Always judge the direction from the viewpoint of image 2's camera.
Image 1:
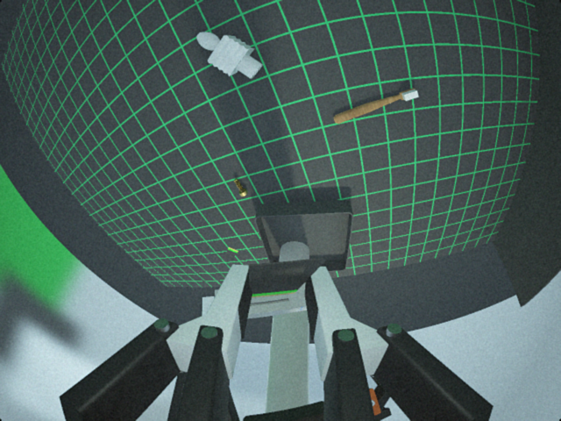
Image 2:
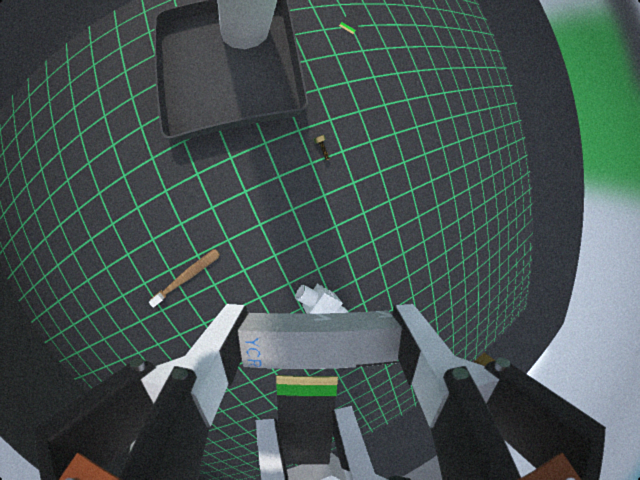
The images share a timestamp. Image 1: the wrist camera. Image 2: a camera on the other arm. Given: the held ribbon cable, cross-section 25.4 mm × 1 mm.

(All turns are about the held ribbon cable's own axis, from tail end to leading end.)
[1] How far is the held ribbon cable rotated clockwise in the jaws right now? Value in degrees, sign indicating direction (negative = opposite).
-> 8.7
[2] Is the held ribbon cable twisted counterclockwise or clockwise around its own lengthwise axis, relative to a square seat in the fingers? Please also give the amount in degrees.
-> 8.7° clockwise
